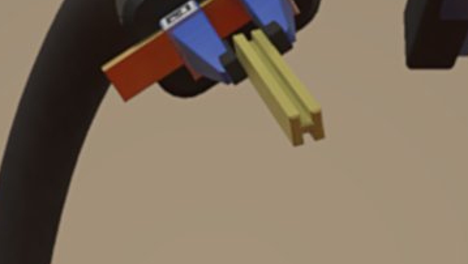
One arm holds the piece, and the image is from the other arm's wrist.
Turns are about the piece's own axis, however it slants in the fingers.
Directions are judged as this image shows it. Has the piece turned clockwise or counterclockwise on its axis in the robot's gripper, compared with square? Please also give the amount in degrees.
clockwise, 19°
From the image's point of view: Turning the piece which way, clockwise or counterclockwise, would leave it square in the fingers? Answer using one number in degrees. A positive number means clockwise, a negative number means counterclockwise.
-19
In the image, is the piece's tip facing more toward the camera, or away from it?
toward
